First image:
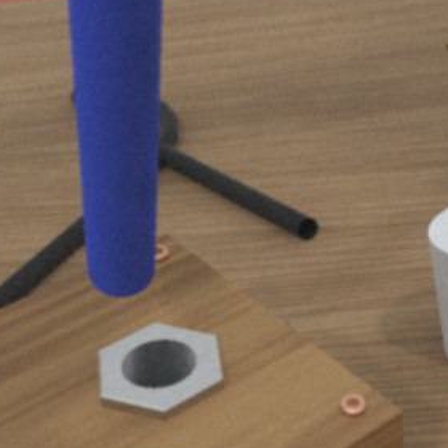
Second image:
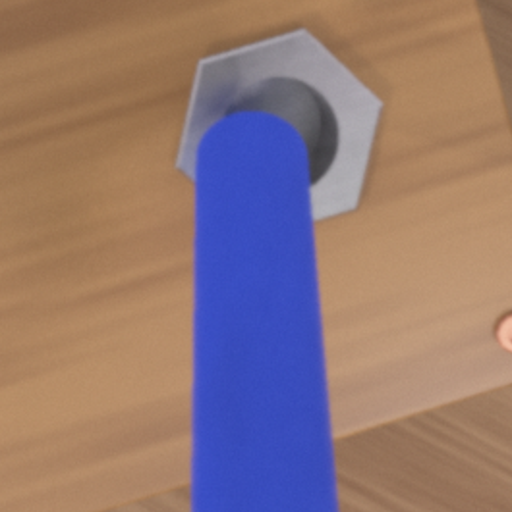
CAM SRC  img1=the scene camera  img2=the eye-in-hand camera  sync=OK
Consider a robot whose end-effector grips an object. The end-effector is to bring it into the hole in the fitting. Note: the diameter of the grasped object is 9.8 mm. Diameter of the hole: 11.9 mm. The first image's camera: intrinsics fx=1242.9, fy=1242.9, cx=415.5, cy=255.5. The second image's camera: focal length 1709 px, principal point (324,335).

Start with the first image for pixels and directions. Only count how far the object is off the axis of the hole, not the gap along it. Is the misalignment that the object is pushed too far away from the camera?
No
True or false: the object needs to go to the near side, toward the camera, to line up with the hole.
False
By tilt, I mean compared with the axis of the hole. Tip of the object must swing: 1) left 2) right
2
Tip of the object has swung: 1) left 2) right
1
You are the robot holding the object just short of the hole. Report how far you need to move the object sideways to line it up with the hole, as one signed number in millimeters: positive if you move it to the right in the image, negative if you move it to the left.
+3 mm
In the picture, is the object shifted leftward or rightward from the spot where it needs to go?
It's shifted leftward.
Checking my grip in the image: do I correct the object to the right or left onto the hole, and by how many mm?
Right, 3 mm
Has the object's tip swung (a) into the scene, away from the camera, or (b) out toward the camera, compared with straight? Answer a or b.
a
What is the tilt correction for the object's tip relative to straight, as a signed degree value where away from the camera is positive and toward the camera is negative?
-27°
